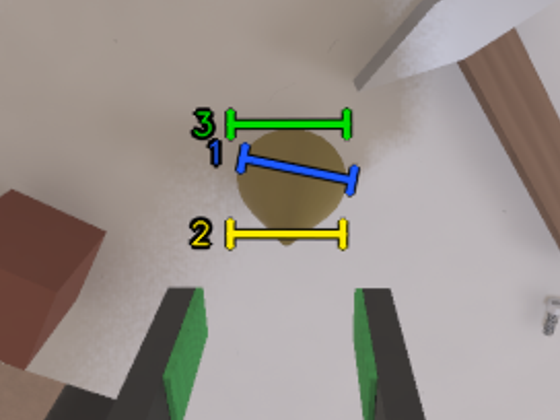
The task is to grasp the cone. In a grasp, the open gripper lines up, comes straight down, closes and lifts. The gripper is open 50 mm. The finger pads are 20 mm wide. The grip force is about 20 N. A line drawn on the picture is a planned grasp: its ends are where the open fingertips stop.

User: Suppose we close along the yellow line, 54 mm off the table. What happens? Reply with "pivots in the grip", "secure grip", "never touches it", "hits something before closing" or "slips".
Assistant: secure grip
